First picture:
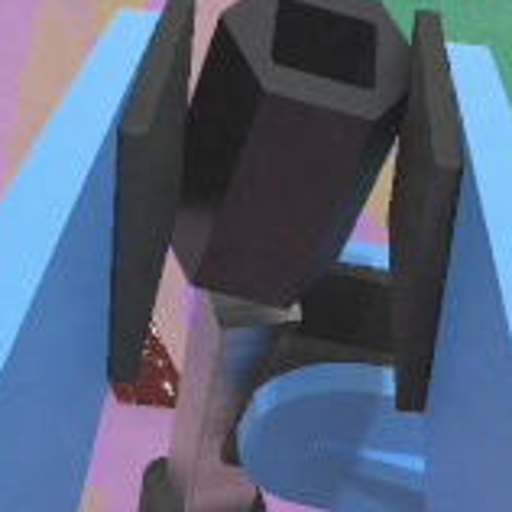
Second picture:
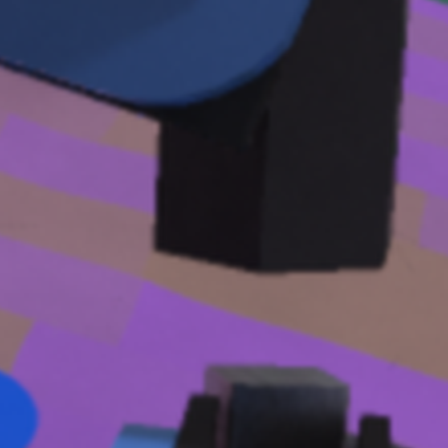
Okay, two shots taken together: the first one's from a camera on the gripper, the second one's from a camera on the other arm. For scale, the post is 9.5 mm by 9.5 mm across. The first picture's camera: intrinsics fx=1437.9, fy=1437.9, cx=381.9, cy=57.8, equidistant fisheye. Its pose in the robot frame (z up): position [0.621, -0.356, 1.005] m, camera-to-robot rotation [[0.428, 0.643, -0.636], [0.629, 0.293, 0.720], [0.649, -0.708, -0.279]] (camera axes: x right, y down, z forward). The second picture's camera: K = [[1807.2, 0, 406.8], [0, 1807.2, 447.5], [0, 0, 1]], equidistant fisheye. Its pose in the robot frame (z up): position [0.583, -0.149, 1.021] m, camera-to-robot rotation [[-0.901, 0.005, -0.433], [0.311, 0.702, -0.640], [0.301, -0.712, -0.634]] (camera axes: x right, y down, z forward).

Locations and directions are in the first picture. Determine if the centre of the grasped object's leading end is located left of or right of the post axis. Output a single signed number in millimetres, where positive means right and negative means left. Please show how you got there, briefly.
Leading end at [246, 237], post at [250, 291]
Gap along the axis ≈ 9.6 mm
Pushed straight on, it lands at [234, 295]
Its miss has a component of 14.6 px left
Scale that way ≈ 9.11 px/mm
Offset = 14.6 / 9.11 = 1.6 mm
Answer: -1.6

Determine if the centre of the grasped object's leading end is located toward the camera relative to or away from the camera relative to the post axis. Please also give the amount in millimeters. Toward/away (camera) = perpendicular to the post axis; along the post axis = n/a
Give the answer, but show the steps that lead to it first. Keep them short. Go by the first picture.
The first picture: leading end at [246, 237], post at [250, 291]
The second picture: leading end at [275, 248], post at [276, 374]
Let g be the gap along the axis, d the offset away from the first picture's camera, and s the offset to the right in the first picture
s ≈ -1.6 mm
In the first picture it looks 5.5 mm out along the axis: 0.66 g + 0.75 d + 0.01 s = 5.5
In the second picture it looks 9.8 mm out along the axis: 0.99 g - 0.02 d - 0.15 s = 9.8
Solving: g = 9.6 mm, d = -1.1 mm
Answer: Toward, 1.1 mm

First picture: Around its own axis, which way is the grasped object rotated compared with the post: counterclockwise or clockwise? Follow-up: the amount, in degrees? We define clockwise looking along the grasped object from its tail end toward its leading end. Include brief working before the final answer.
Across its leading end, its midline runs from [158, 214] to [332, 259]
Matched to the post, that would run from [160, 240] to [328, 234]
So it's rolled about 21° clockwise
Answer: Clockwise, 21 degrees
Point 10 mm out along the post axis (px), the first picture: [263, 230]
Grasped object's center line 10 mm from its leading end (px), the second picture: [283, 120]
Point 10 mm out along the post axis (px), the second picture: [286, 246]
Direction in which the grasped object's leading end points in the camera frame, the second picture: [-0.08, 0.95, 0.31]
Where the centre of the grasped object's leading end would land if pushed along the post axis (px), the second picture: [266, 370]

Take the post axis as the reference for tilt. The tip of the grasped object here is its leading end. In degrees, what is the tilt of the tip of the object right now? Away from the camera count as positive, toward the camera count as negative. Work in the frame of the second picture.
+7°

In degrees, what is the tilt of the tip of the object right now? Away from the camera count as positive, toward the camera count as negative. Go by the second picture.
+7°
